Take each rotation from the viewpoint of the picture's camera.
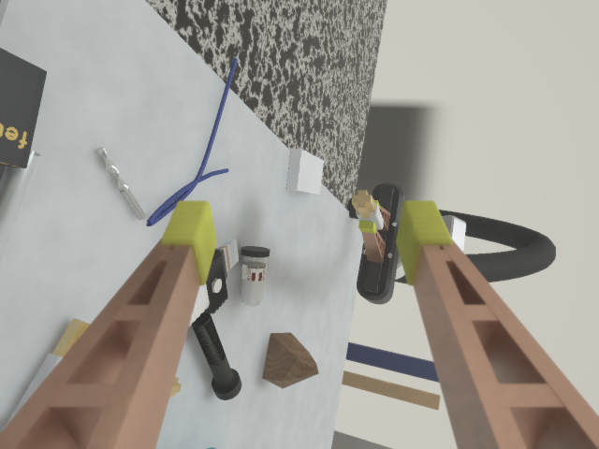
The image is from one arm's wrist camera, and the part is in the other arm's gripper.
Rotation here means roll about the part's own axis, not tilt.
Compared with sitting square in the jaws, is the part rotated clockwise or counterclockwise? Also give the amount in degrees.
5.6° counterclockwise
